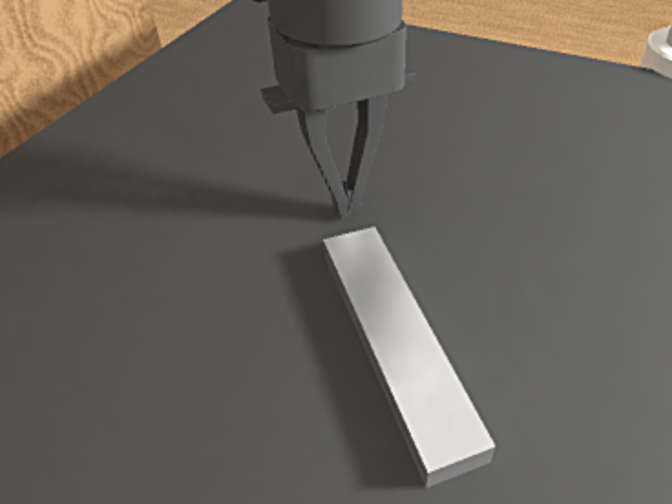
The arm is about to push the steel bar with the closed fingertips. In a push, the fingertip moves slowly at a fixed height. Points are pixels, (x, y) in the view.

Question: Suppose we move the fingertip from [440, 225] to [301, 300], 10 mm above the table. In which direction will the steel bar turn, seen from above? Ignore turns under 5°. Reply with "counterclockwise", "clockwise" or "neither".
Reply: counterclockwise
